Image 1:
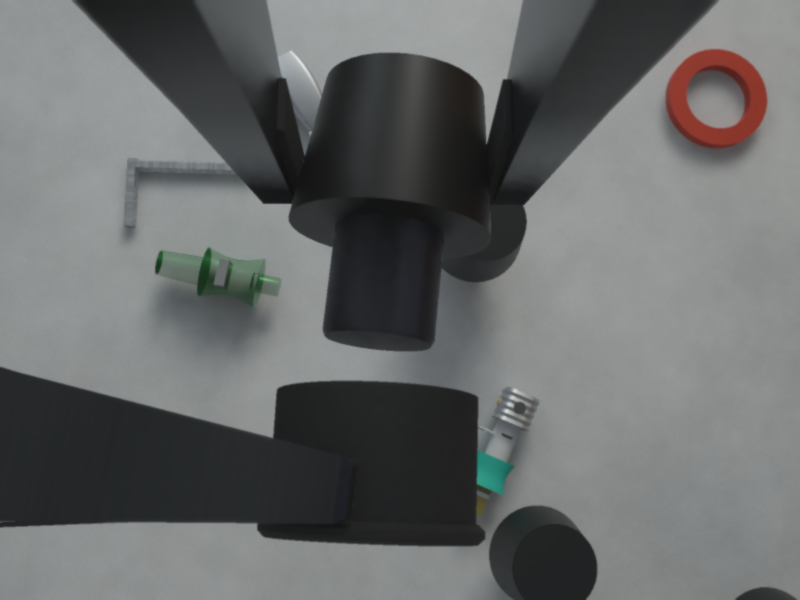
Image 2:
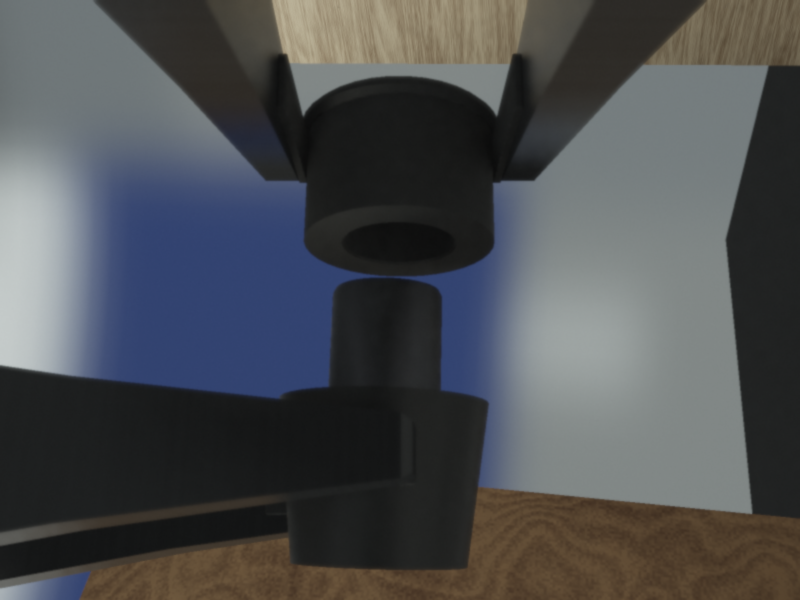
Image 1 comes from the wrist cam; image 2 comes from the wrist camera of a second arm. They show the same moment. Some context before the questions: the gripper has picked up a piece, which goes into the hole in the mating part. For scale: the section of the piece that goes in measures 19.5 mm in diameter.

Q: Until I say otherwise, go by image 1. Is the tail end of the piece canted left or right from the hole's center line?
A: right

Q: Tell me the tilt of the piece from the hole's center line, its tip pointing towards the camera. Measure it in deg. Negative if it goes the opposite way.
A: -2

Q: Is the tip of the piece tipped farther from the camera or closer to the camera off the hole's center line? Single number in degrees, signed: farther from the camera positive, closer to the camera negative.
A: 2

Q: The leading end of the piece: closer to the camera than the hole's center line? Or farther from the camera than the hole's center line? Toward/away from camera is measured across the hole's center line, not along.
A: closer

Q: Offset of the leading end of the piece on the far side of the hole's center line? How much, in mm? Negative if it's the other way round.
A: -1.9
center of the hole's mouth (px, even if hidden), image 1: [377, 395]
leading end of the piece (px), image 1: [377, 341]
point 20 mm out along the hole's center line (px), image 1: [382, 283]
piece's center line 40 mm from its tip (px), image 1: [401, 125]
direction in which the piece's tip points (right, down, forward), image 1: [-0.10, 0.97, -0.21]
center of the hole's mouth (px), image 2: [399, 244]
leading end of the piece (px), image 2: [387, 291]
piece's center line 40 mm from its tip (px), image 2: [380, 523]
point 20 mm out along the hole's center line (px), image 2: [397, 351]
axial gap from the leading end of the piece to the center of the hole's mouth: 9.1 mm
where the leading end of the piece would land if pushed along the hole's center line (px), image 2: [388, 244]
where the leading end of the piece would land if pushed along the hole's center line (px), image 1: [375, 394]

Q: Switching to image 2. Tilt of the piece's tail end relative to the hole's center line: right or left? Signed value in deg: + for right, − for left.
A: -1

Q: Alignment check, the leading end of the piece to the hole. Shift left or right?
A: right

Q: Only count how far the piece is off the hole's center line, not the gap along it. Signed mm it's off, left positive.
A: 1.9 mm

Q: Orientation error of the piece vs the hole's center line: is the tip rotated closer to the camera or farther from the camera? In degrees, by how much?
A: closer, 4°

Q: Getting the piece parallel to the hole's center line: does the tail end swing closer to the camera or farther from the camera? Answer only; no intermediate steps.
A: closer
